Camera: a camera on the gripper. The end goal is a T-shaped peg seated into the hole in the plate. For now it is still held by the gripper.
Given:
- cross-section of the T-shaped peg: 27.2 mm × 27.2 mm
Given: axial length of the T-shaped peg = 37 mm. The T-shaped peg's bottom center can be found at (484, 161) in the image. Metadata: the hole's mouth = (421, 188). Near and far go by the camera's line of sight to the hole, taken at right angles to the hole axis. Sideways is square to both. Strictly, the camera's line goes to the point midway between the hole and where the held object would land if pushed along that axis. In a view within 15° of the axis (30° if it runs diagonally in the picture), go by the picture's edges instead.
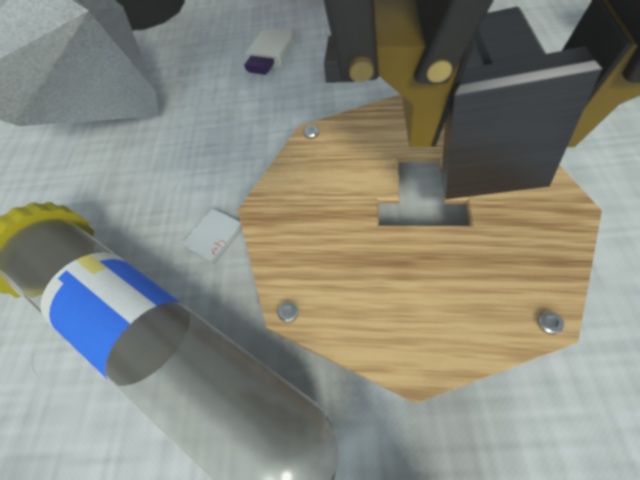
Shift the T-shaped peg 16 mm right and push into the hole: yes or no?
No. That move goes the wrong way. Swing the T-shaped peg's top 7° right, pivoting on its bottom. Turn it 4° clockwise, as seen from its top. Shift the T-shaped peg 16 mm left. Then slide it straight in.
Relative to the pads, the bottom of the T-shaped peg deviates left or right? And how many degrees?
right, 12°
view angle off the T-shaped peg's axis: 44°
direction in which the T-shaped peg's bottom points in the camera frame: [0.22, 0.53, 0.82]
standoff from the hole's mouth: 19 mm
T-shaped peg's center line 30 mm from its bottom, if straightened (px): (519, 70)
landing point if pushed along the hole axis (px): (469, 198)
